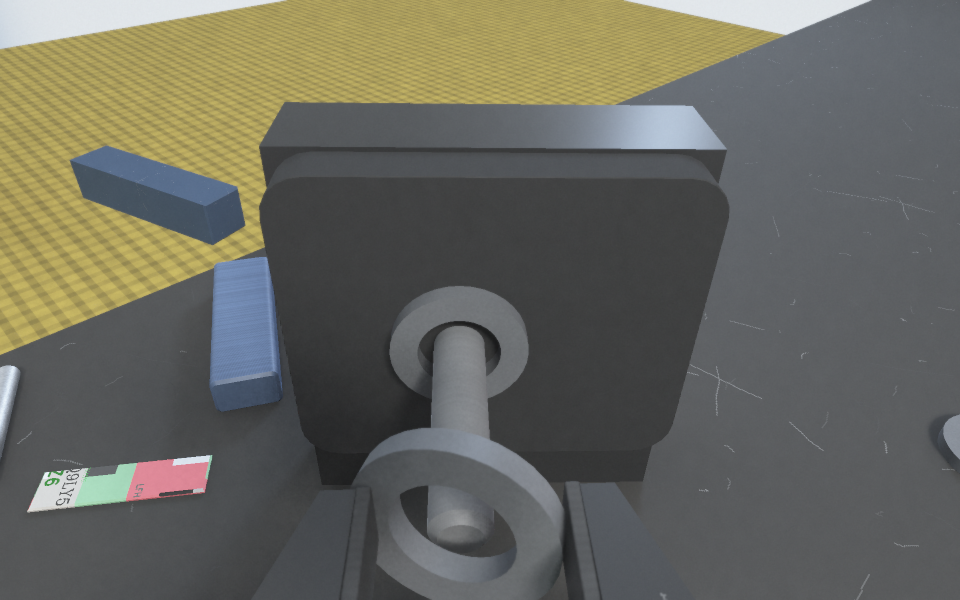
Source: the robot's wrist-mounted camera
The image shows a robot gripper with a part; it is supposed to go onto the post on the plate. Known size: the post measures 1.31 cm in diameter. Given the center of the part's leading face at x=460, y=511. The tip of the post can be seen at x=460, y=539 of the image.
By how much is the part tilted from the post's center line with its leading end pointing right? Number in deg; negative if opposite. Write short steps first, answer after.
Leading end at x=460, y=511
10 mm back along its center line: x=441, y=560
If it were straight, that would be at x=461, y=567
The difference has a component of 19.9 px left
At about 6.57 px/mm, that's 19.9 / 6.57 = 3.0 mm
Its back end leans asin(3.0 / 10) = 17° that way, so its leading end points right
So: 17

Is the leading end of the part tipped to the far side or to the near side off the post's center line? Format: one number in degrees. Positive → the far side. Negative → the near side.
6

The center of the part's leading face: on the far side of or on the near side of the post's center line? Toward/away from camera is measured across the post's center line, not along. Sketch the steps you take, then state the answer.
Leading end at x=460, y=511, post at x=460, y=539
Gap along the axis ≈ 7.7 mm
Pushed straight on, it lands at x=460, y=474
Its miss has a component of 65.3 px to the near side
Scale that way ≈ 3.41 px/mm
Offset = 65.3 / 3.41 = 19.1 mm
So: near side
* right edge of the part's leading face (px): x=567, y=535
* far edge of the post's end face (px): x=461, y=553
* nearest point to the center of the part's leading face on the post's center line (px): x=461, y=576
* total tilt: 19°
